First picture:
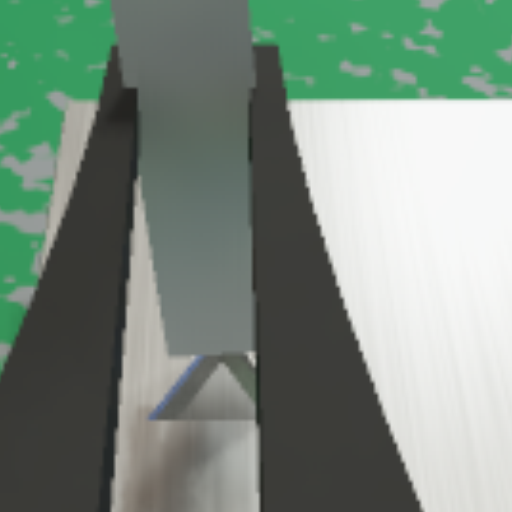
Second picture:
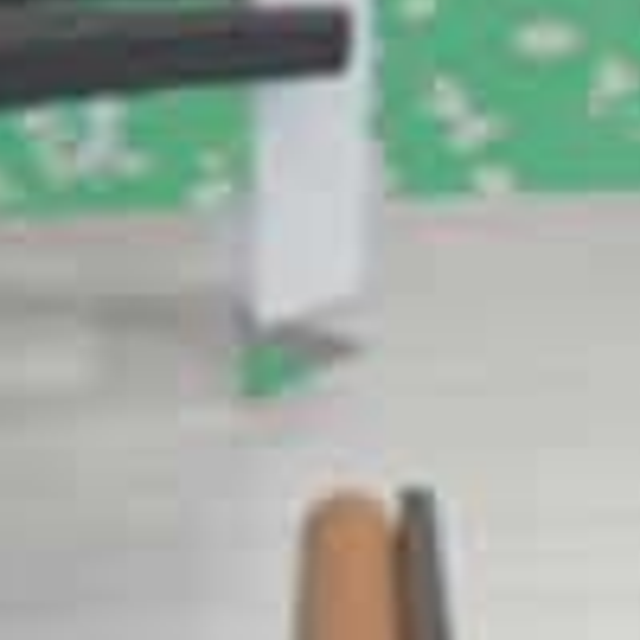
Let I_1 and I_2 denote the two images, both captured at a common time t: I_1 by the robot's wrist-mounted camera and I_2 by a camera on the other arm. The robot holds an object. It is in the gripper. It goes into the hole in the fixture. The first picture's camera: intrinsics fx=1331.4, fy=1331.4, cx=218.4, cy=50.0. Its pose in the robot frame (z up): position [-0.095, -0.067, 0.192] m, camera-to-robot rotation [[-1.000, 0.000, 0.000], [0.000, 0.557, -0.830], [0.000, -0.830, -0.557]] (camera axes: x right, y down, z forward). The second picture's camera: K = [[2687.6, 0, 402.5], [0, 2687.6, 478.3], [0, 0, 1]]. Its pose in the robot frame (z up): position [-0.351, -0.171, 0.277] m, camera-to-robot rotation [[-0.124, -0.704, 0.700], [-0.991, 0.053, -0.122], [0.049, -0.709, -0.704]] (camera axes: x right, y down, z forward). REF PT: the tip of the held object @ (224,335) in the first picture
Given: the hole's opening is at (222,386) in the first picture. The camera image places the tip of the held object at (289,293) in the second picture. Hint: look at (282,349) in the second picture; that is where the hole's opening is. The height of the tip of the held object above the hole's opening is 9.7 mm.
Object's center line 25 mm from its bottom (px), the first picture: (207,199)
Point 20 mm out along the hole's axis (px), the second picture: (285,228)
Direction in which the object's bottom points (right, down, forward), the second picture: [-0.03, 0.77, 0.64]
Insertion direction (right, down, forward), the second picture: [-0.05, 0.71, 0.70]
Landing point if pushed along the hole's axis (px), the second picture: (288,350)
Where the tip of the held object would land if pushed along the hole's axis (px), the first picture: (224,383)

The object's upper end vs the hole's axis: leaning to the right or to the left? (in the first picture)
Left

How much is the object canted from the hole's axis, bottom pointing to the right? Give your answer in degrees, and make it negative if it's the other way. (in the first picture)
5

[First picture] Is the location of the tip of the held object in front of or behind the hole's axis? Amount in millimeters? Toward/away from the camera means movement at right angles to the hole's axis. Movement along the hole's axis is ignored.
0.7 mm behind

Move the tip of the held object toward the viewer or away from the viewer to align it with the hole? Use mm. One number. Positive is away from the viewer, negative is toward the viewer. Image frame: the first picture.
-0.7
